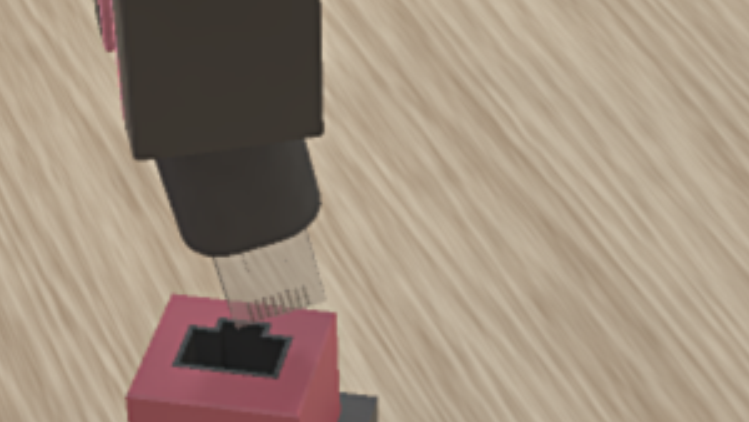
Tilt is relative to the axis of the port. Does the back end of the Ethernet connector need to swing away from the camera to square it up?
Yes
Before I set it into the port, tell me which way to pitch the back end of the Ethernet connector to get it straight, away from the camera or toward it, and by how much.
Away from the camera by 10°
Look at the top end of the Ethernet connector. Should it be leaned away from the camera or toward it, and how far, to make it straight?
Away from the camera, 10 degrees
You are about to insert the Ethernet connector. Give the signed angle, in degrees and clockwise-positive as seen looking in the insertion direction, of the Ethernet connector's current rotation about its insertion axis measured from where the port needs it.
-24°
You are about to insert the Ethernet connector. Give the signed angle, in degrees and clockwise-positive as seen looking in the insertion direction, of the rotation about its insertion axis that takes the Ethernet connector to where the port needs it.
+24°
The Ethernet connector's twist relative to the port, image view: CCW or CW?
CCW
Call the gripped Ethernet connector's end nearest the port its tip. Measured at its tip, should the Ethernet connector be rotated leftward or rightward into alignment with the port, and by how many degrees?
Leftward, 10°
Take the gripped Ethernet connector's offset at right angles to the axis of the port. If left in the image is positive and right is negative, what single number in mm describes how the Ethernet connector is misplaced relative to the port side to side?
-6 mm
